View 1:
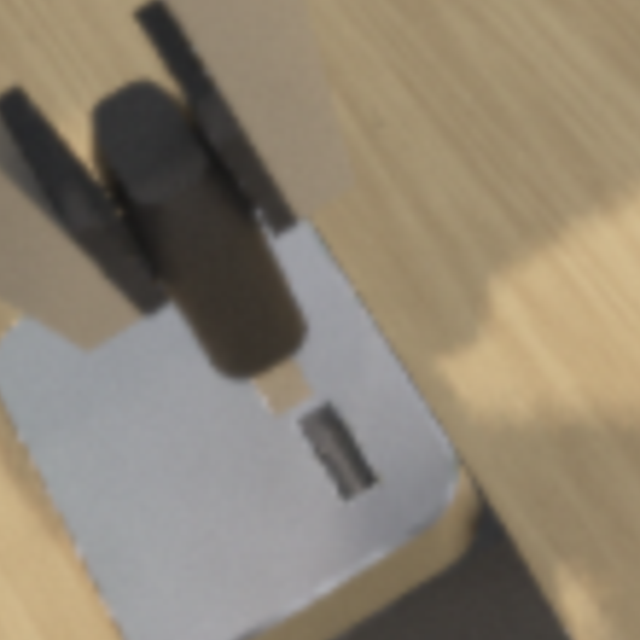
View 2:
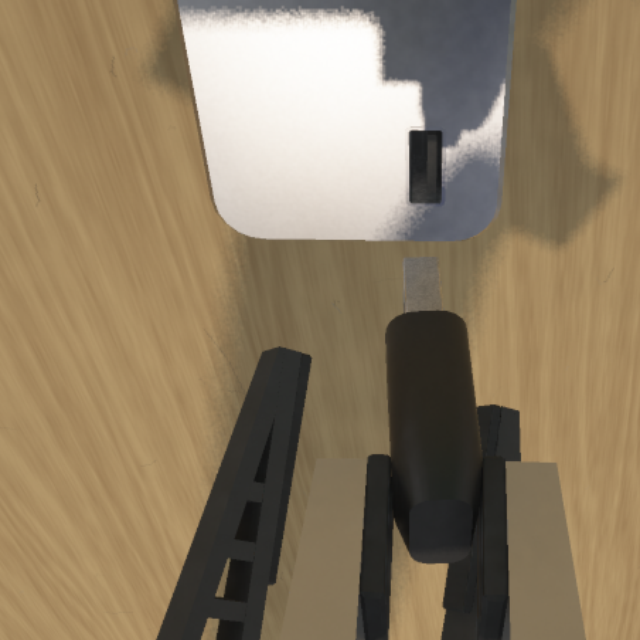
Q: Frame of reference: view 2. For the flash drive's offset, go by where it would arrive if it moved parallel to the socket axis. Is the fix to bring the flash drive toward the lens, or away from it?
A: Toward the lens, 0.7 mm.

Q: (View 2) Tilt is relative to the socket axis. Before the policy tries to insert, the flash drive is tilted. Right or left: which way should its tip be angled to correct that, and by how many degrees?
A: Right, 5 degrees
